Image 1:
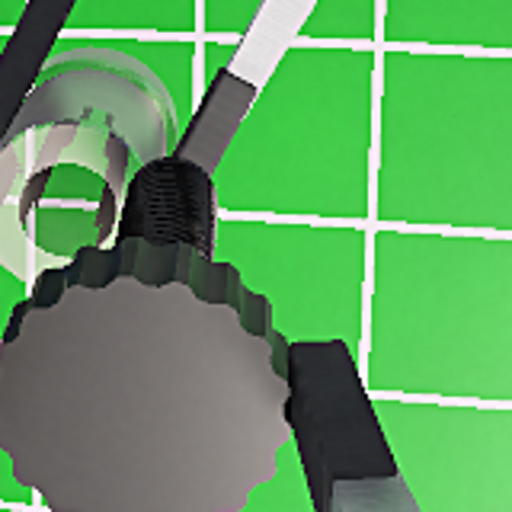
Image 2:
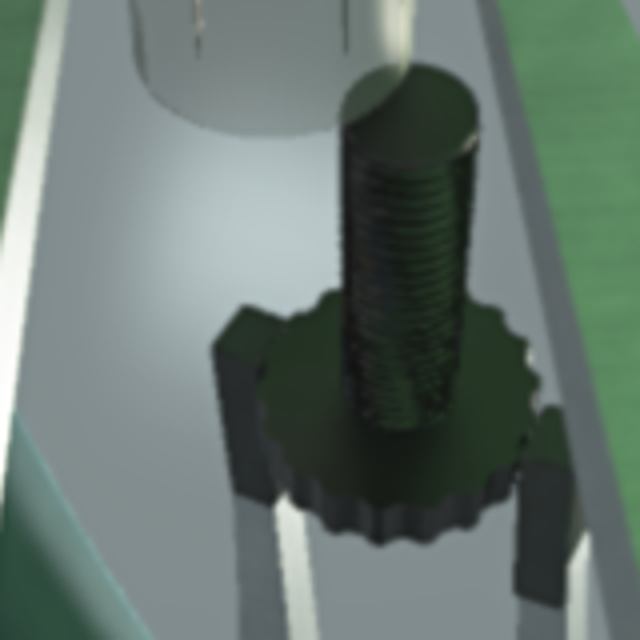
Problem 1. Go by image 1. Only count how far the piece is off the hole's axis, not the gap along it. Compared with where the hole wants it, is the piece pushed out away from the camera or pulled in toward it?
Pulled in

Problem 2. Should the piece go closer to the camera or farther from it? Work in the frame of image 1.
Farther

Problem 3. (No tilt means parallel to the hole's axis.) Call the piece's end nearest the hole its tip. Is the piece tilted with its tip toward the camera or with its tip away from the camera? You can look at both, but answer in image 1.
It's tilted 5° with its tip toward the camera.

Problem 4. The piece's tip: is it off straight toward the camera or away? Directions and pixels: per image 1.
Toward, by 5°.

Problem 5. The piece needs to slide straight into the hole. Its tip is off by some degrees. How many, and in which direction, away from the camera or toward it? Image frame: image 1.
5 degrees, toward the camera.

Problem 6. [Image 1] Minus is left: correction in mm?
-12.9 mm

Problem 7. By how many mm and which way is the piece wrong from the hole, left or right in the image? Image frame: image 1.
12.9 mm right
